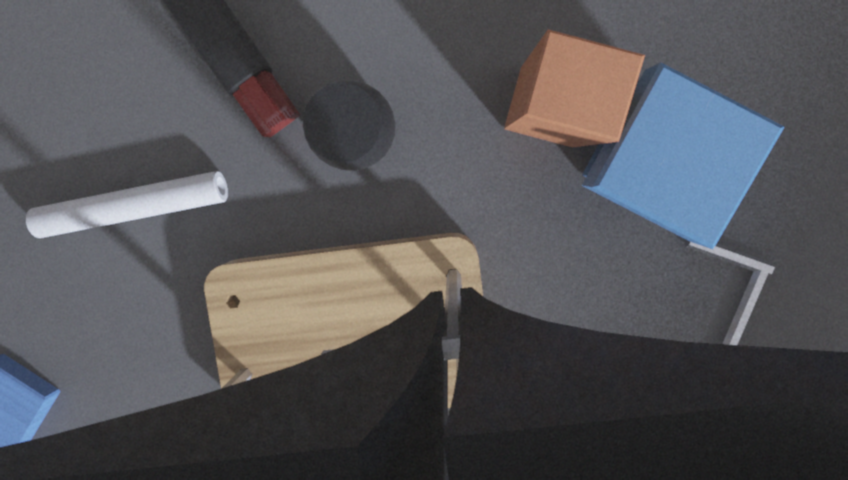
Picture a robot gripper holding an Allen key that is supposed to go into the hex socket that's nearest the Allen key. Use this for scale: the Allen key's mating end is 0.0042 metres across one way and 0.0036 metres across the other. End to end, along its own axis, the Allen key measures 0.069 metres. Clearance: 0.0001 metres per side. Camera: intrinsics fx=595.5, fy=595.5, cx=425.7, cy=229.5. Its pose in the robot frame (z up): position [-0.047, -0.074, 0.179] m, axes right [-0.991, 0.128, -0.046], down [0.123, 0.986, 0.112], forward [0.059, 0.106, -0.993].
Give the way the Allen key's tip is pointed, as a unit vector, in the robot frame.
[0.00, 0.00, -1.00]

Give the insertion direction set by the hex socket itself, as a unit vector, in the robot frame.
[0.00, 0.00, -1.00]

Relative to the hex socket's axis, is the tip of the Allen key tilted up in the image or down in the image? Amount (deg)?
0°

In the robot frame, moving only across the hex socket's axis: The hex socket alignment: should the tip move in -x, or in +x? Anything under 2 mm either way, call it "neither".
neither

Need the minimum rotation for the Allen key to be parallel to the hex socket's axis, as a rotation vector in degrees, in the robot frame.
[0, 0, 0]
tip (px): [453, 275]
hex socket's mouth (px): [453, 275]
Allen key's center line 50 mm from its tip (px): [453, 321]
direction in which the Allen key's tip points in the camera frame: [0.05, -0.11, 0.99]
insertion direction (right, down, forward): [0.05, -0.11, 0.99]

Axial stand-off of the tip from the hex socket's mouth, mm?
Hard to tell when looking along the axis: about 0 to 5 mm. A look from the side would help.
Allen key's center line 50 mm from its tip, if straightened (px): [453, 322]
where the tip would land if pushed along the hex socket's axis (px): [453, 275]
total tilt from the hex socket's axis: 0°
